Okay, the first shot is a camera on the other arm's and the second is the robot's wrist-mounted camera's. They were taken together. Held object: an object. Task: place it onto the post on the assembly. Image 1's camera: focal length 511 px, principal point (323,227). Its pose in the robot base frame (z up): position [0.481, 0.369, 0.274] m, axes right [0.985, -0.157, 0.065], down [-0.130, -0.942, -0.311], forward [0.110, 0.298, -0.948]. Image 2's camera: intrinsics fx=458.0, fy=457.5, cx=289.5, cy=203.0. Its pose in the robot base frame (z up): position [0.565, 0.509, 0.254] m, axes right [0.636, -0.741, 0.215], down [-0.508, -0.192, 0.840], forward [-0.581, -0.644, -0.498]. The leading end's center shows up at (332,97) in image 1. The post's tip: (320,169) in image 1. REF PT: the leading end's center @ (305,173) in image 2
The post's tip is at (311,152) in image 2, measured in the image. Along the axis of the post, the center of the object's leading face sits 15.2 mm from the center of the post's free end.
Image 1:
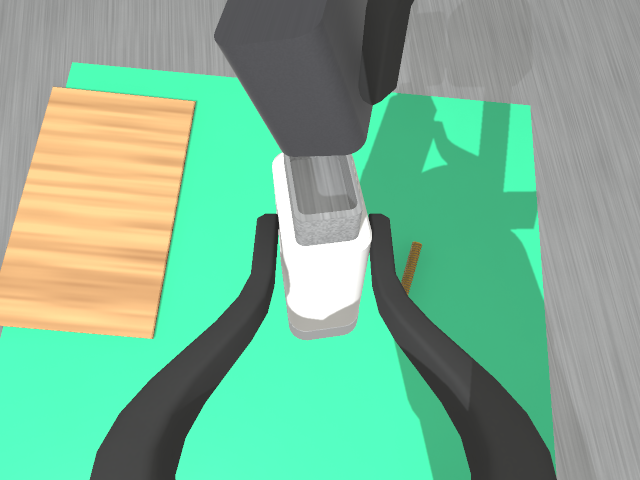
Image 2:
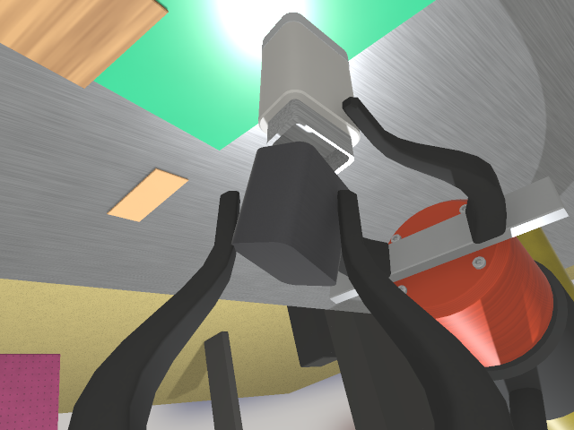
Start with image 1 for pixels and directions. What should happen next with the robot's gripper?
Tilt the object's tail end 18° right and 4° farther from the camera, pivoting on its leading end. Twist it 21° counterclockwise, as seen from its tail end. Shift the object 2.0 mm left and 6.3 mm closer to the camera. Then slide it straight on.

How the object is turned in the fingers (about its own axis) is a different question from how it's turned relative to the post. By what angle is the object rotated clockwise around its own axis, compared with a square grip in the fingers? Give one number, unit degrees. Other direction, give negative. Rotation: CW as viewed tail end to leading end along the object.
-30
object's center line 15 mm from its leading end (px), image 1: (309,39)
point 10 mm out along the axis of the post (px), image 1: (321,138)
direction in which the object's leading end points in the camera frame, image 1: [0.30, 0.48, 0.82]
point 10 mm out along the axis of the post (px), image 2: (312,175)
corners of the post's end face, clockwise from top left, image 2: (264,145), (294,117), (357,159), (325,182)
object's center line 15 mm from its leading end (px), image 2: (295,220)
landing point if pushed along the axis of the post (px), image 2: (304,137)
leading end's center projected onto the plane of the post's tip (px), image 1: (330,148)

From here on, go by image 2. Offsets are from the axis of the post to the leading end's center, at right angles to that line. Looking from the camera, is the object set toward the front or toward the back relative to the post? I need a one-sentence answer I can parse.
It is set toward the front.

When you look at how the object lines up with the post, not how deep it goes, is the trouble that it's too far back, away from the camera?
No

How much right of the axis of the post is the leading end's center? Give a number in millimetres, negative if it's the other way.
-2.0

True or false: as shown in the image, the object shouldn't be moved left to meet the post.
True
